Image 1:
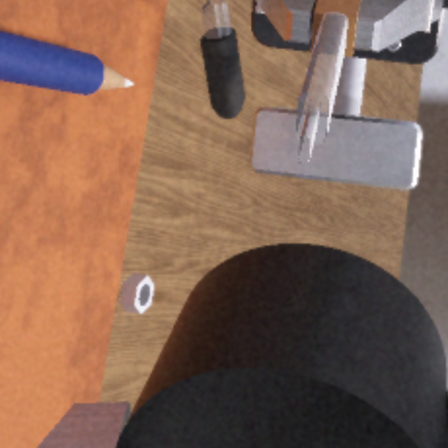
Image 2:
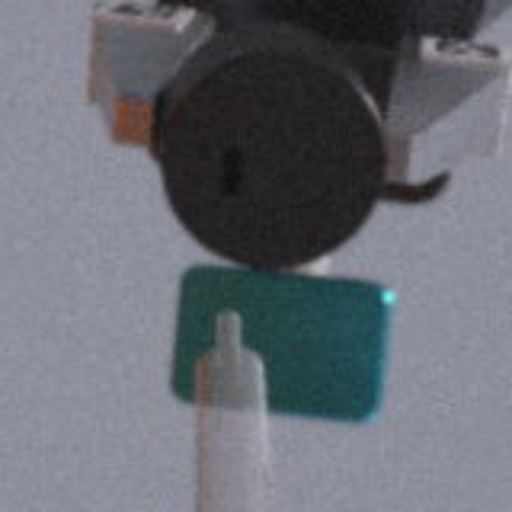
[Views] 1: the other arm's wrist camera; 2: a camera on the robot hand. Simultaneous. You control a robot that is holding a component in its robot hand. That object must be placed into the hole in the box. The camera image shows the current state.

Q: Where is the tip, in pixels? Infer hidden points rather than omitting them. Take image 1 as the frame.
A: (304, 150)

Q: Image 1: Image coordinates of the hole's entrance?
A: (258, 345)

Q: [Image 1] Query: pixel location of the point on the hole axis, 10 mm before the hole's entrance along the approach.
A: (272, 302)

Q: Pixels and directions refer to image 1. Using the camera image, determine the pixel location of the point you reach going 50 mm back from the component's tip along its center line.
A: (331, 44)

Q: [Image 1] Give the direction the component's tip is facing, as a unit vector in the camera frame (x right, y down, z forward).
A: [-0.18, 0.48, -0.86]

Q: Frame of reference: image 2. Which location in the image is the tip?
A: (228, 335)

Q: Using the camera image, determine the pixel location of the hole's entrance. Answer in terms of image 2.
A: (231, 171)

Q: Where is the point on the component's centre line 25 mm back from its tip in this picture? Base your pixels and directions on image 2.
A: (232, 473)

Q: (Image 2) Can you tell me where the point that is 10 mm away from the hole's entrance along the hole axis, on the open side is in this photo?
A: (234, 190)

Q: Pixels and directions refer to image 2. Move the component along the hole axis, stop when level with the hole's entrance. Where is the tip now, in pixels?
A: (213, 177)

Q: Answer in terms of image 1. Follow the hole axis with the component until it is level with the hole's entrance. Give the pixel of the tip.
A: (237, 336)

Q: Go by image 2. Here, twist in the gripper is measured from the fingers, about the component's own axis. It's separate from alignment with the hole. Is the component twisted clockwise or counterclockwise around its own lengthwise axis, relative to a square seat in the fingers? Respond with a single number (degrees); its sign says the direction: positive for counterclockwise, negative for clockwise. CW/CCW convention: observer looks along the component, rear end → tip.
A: 0

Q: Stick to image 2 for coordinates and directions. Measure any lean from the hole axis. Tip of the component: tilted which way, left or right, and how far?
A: 2° to the right

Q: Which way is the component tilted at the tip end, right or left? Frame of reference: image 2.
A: Right

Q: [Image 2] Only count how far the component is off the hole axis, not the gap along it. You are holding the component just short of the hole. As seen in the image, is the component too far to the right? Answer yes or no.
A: No

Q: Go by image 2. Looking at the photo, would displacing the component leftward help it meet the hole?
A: No

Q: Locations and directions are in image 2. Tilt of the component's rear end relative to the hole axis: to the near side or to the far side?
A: far side

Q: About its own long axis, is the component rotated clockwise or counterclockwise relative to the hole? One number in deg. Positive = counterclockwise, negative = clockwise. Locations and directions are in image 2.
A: +7

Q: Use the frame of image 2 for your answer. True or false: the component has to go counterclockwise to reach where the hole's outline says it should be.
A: False.

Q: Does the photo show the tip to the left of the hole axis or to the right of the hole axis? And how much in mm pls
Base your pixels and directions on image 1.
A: left, 3.0 mm

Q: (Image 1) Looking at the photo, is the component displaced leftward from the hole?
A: Yes
